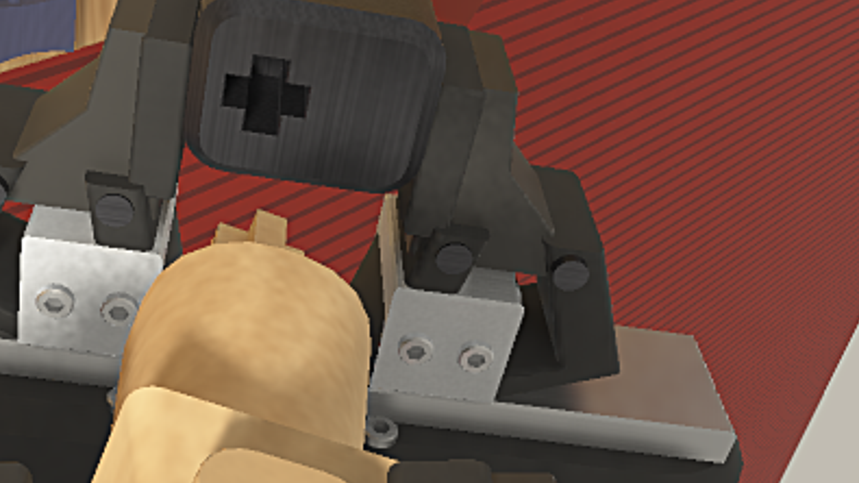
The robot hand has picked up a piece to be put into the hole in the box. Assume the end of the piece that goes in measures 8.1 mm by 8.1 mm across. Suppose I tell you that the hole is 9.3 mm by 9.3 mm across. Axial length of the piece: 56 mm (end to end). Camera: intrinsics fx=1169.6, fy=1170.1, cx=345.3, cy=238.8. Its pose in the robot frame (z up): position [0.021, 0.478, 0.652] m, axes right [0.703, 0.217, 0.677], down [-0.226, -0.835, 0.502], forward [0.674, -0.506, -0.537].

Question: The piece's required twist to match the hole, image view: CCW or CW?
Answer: CCW

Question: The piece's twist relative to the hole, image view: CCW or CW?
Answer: CW

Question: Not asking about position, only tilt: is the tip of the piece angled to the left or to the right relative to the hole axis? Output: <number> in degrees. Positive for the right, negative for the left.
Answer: 1

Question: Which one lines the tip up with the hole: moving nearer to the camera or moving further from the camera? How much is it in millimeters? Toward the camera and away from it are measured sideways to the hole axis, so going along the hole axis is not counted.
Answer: Nearer, 1 mm

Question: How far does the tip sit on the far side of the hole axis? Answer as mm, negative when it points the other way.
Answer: 1

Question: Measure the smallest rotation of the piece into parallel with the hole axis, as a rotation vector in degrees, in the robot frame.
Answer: [0, 1, 0]

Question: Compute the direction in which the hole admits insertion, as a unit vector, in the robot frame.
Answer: [0.67, 0.00, -0.74]
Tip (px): [256, 248]
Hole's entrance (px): [265, 97]
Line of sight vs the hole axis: 25°
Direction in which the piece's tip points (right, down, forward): [-0.01, -0.51, 0.86]
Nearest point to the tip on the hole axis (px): [256, 234]
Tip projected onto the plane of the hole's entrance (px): [266, 109]
